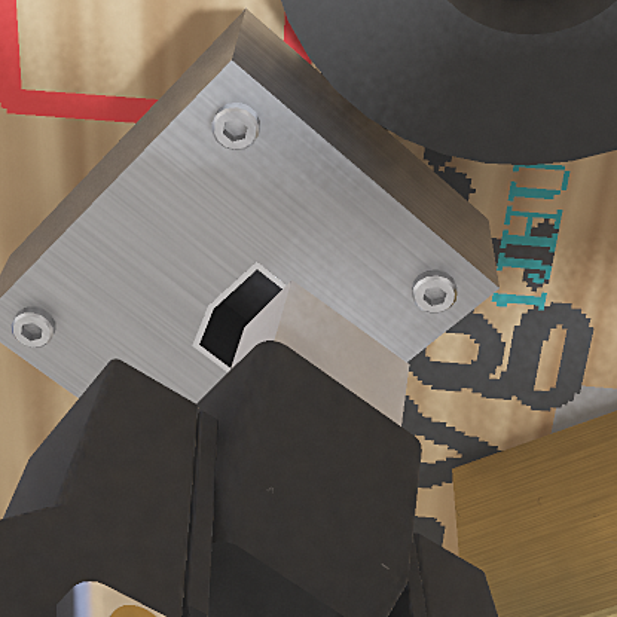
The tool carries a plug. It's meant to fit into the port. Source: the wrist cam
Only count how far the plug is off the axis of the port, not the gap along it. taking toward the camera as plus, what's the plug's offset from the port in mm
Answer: +16.7 mm

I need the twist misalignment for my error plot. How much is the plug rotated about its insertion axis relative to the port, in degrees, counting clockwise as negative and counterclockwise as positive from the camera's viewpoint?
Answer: 5°

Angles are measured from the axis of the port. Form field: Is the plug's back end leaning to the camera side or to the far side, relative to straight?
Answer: The back end leans 3° to the far side.

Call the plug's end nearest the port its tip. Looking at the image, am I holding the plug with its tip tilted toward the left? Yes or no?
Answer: No

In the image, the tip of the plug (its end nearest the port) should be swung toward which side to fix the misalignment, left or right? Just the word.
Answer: left

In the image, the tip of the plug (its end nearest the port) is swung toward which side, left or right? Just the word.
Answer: right

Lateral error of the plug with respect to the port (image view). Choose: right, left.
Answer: Right

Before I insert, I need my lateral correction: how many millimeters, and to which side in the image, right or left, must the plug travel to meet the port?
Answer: 5.2 mm, left

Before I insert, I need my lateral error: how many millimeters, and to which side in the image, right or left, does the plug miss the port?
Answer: 5.2 mm, right
